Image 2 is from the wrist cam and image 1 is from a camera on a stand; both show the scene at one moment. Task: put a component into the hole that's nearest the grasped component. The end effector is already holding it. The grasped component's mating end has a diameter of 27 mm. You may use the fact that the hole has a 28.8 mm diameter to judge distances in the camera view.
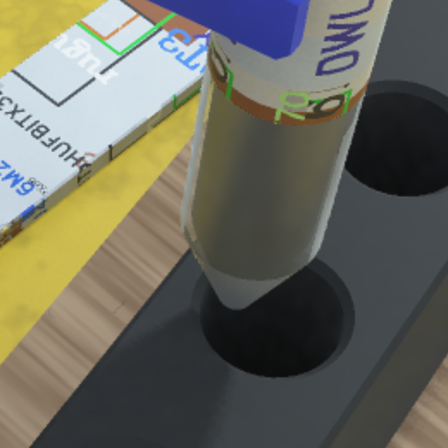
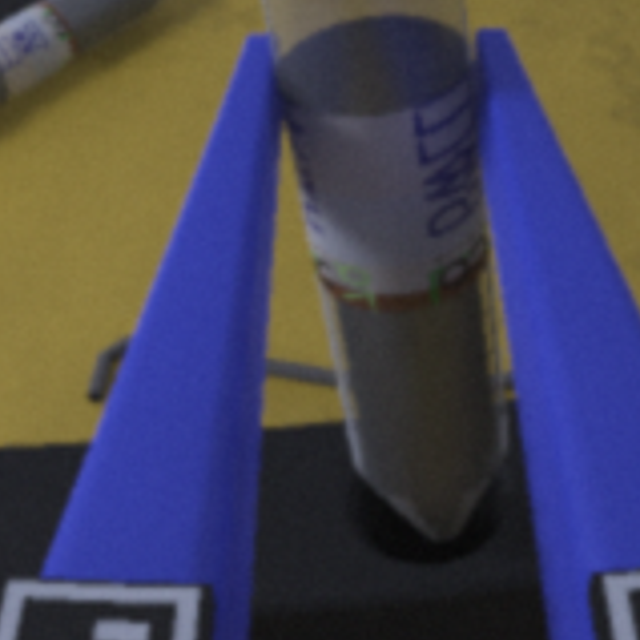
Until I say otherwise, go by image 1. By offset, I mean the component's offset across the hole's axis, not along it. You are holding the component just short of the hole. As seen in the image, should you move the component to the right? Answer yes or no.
Yes

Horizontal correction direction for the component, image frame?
right

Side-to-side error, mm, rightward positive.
-7.8 mm

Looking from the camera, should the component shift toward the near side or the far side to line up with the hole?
Near side

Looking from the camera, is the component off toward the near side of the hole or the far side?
Far side

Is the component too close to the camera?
No.

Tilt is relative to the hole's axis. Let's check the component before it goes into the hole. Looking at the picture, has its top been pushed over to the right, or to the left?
Right

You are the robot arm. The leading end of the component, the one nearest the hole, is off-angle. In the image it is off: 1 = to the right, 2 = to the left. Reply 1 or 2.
2

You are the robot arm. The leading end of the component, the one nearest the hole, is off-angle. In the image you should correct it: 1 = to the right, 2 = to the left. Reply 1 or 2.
1
